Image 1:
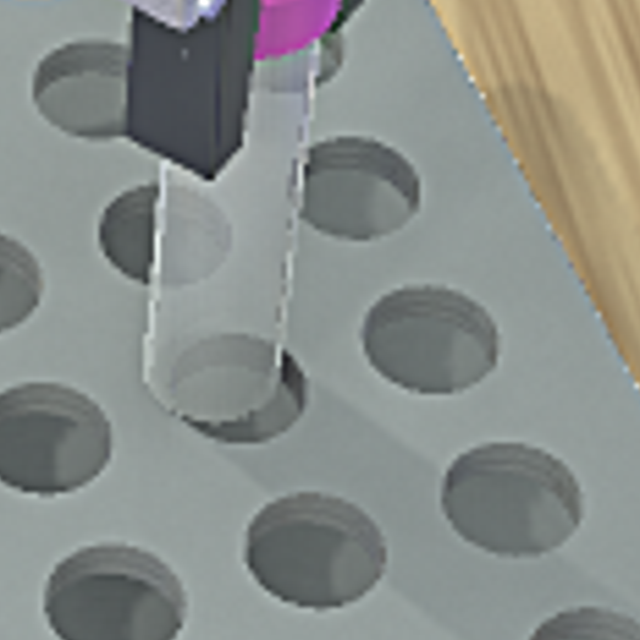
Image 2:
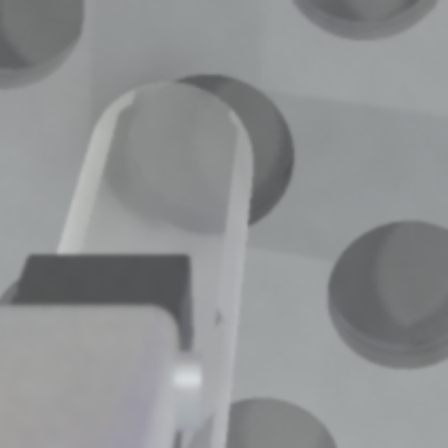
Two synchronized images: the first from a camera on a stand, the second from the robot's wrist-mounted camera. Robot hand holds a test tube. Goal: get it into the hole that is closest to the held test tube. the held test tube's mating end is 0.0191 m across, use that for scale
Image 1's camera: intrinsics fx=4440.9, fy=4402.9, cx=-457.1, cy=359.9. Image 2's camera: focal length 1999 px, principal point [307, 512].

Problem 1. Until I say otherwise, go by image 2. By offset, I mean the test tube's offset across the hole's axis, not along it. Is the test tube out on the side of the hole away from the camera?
Yes
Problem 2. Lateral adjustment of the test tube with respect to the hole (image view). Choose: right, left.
Right
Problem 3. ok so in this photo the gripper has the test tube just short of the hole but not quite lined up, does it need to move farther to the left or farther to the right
farther to the right
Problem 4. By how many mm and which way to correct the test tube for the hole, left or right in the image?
4 mm right
